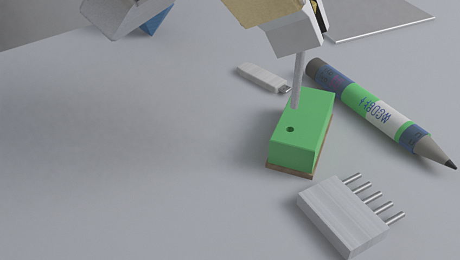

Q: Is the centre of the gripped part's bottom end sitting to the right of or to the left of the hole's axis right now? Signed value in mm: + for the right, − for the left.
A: 1.0

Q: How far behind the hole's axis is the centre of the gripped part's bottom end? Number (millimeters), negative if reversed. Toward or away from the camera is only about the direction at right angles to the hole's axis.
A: -0.2

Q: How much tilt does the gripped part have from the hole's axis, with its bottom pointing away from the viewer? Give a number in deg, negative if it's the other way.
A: -5
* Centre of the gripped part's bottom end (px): (293, 107)
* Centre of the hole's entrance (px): (289, 129)
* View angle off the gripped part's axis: 57°
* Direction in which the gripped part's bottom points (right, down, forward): [-0.01, 0.80, 0.60]
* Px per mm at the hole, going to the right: 1.7

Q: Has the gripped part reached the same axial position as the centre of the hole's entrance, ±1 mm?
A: No
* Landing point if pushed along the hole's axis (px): (291, 129)
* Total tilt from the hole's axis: 5°
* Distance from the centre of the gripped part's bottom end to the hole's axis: 1.0 mm
